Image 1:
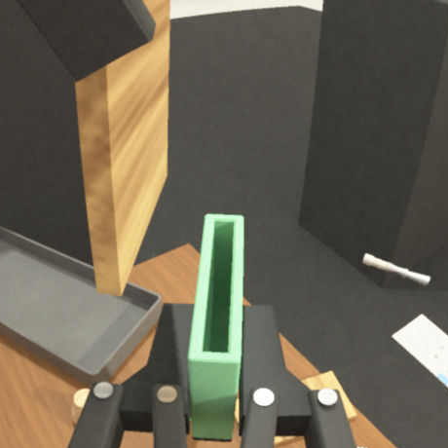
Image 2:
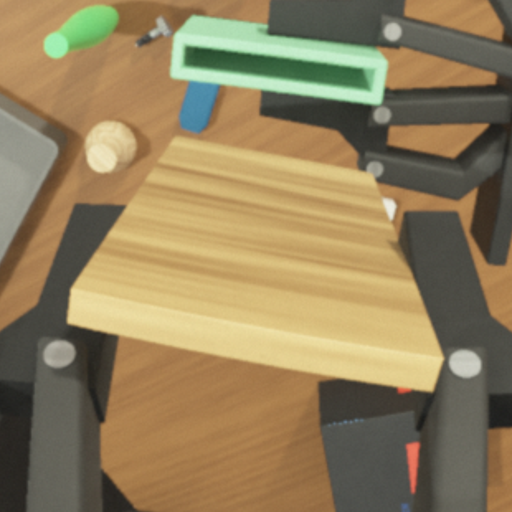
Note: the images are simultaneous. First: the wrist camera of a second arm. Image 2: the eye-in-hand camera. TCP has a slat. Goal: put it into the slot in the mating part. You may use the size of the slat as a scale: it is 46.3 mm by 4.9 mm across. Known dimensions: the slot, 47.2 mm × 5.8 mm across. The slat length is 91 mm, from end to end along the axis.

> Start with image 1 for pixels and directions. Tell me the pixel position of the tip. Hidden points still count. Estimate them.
(137, 225)

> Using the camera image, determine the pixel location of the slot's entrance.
(220, 275)

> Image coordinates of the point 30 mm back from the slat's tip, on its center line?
(133, 104)

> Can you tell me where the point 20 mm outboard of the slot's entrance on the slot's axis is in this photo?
(222, 211)

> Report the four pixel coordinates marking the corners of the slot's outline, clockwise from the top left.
(214, 219), (234, 220), (228, 351), (201, 350)

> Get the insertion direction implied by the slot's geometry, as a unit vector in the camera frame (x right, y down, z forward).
[0.01, 0.77, 0.64]

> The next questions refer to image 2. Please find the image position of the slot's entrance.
(278, 69)

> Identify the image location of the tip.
(272, 164)

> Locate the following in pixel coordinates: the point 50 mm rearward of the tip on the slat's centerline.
(265, 235)

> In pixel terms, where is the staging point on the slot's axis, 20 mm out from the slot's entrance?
(279, 85)

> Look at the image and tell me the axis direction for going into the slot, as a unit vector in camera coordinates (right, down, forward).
[0.07, -0.26, 0.96]

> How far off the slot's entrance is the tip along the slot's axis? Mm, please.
16 mm

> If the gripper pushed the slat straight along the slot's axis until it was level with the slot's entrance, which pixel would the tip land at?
(272, 145)

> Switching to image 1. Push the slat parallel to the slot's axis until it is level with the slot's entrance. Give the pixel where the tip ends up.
(143, 274)

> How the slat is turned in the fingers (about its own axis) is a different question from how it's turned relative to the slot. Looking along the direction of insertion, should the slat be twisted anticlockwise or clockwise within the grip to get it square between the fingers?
anticlockwise

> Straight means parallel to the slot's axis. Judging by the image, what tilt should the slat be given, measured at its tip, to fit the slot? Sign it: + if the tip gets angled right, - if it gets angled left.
3°

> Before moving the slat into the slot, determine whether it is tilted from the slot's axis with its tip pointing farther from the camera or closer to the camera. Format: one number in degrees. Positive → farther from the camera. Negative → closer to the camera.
-1

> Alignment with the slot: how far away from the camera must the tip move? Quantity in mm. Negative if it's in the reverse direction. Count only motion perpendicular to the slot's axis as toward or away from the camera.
-2

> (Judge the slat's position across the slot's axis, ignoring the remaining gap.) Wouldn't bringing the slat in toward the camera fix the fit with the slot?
Yes

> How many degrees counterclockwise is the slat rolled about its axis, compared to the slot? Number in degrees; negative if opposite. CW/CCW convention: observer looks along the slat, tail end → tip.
-3

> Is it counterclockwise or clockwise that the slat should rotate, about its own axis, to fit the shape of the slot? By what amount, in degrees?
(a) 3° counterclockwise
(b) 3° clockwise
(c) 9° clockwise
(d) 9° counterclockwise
a

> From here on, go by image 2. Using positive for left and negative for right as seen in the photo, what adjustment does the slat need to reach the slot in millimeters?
-1 mm

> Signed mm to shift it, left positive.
-1 mm

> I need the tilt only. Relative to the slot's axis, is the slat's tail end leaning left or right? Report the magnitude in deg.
left, 1°
